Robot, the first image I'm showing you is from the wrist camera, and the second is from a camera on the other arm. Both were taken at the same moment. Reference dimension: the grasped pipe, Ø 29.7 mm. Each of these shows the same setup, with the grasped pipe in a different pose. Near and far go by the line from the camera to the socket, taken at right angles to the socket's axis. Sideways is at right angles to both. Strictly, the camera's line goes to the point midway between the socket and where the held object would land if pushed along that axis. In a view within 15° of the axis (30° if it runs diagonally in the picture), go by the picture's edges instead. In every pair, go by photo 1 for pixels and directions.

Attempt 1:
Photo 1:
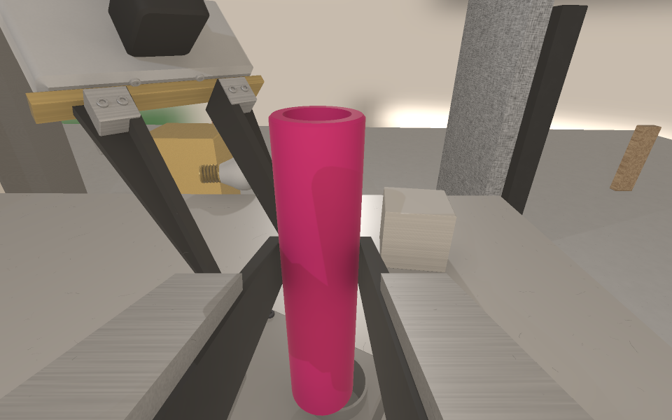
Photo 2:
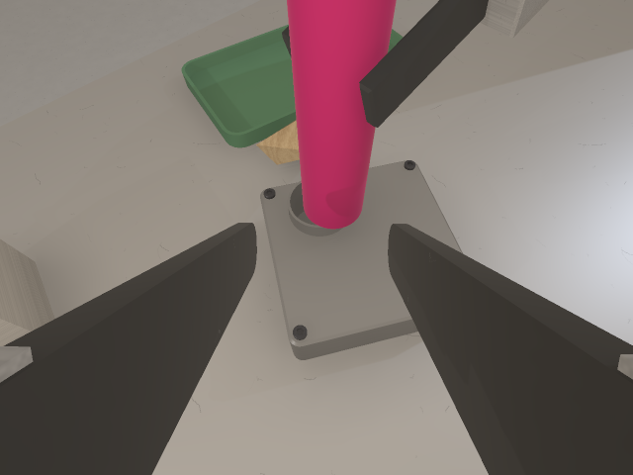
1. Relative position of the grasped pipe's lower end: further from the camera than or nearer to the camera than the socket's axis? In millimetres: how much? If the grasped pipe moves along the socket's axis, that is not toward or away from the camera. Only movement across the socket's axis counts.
3.3 mm nearer
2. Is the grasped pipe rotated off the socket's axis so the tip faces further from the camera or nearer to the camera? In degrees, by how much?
0.0 degrees
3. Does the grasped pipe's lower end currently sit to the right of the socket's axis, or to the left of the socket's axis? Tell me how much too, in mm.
6.3 mm left
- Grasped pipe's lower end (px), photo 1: (322, 384)
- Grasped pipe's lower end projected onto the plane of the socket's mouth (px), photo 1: (322, 384)

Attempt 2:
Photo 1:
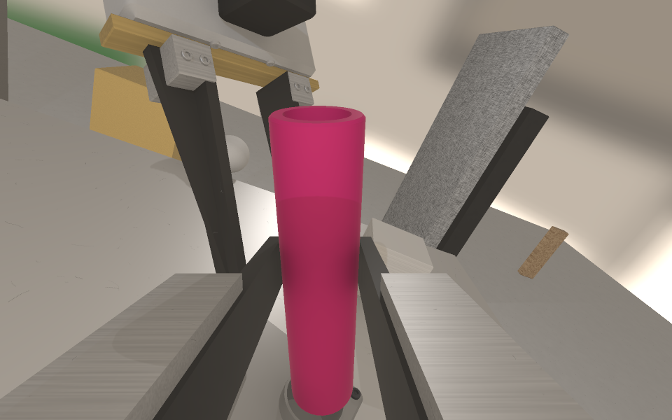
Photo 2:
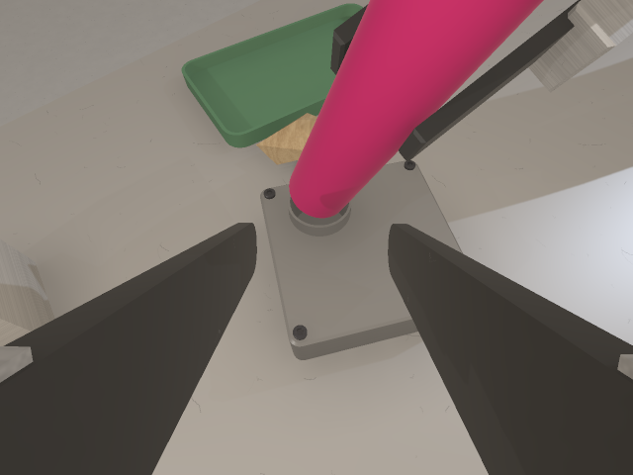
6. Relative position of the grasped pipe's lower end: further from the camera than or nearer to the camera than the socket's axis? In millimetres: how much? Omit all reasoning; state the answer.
0.0 mm
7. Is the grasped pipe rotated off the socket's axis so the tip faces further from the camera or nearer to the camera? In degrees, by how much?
11.5 degrees further
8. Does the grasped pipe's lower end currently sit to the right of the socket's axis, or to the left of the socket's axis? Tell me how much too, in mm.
0.1 mm left
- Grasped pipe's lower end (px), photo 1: (322, 384)
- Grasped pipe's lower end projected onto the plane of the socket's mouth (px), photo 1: (315, 396)

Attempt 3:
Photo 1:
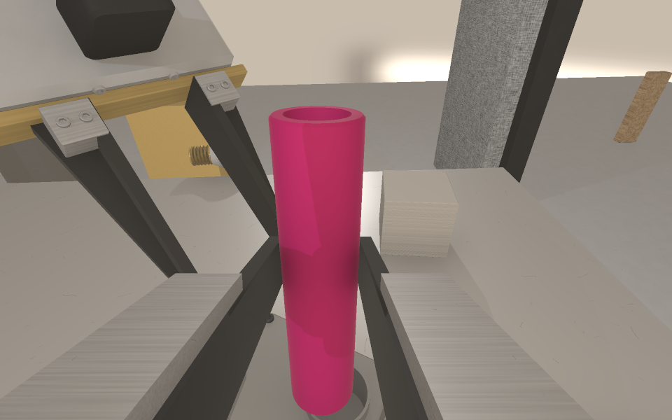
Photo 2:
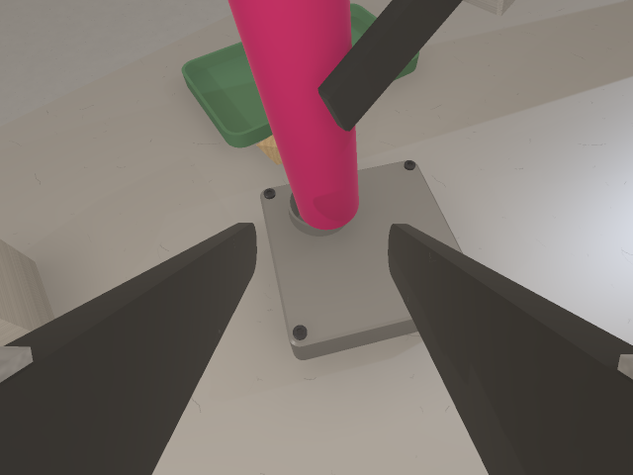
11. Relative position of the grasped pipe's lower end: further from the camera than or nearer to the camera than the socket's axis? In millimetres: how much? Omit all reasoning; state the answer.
1.0 mm further
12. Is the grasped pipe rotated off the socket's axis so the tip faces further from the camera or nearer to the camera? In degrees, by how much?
7.1 degrees nearer
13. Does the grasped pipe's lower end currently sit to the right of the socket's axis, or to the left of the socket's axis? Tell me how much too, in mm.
7.1 mm left
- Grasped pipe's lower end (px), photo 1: (322, 384)
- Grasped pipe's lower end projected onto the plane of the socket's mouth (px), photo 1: (322, 390)

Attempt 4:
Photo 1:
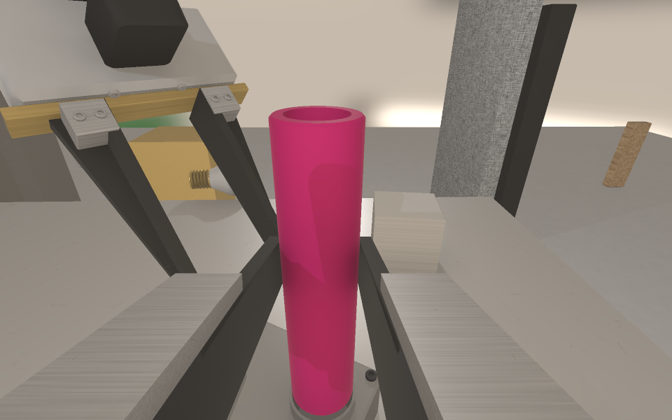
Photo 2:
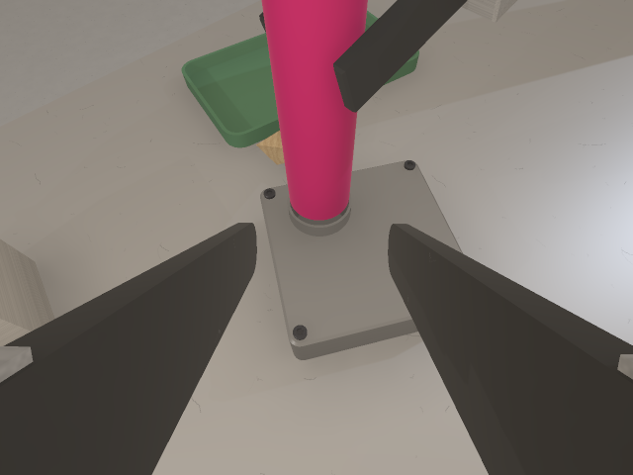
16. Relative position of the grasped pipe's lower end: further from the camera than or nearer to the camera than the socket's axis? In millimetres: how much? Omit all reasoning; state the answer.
0.0 mm
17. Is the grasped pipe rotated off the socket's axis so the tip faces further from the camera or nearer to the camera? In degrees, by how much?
0.0 degrees
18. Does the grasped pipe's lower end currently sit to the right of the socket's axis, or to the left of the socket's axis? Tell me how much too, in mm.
0.0 mm
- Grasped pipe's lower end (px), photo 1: (322, 384)
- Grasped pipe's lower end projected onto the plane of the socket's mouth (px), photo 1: (322, 390)

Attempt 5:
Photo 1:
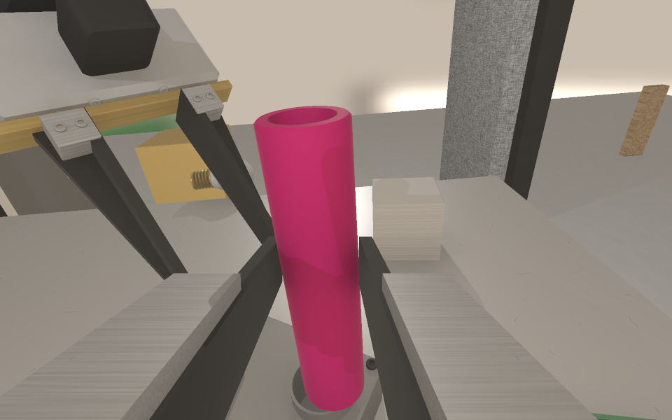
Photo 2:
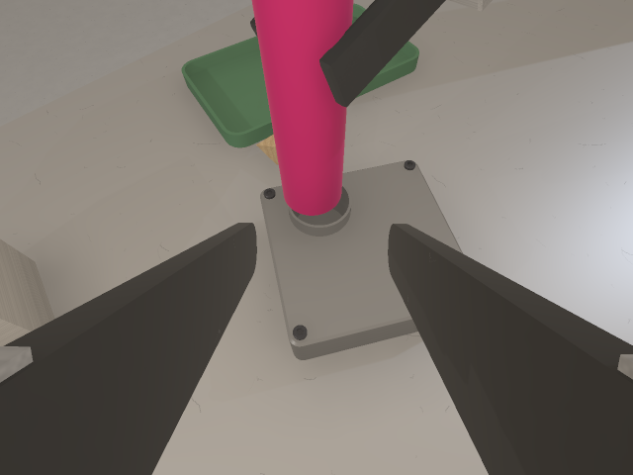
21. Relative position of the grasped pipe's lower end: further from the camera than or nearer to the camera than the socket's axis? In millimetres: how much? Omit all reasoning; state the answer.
1.4 mm nearer
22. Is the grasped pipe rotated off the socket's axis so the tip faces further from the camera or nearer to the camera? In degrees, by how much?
0.0 degrees
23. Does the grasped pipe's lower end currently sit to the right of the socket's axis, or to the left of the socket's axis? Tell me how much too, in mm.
5.9 mm right
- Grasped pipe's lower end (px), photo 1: (334, 380)
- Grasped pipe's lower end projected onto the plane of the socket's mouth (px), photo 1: (334, 381)

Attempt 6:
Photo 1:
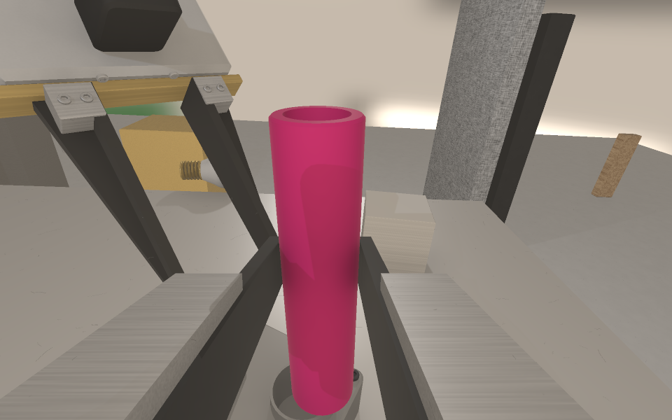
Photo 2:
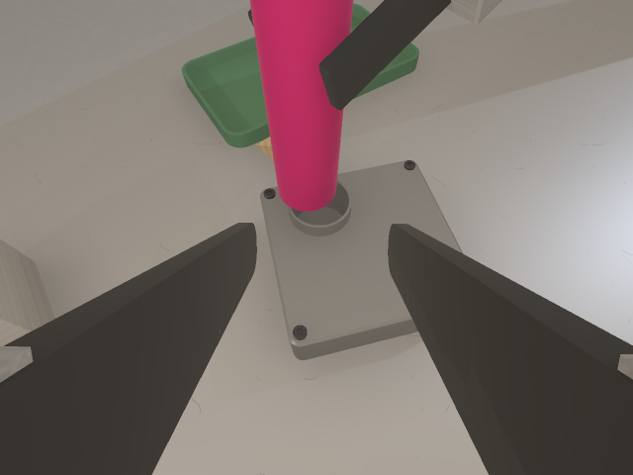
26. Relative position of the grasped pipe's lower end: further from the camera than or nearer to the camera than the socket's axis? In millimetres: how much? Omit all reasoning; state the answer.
0.1 mm further
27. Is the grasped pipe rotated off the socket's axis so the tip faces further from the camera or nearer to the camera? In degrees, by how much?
0.5 degrees nearer
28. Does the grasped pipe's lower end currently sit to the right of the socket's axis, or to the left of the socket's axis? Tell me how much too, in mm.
9.1 mm right
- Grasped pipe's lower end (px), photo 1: (322, 384)
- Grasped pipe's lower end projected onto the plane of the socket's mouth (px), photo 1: (322, 388)
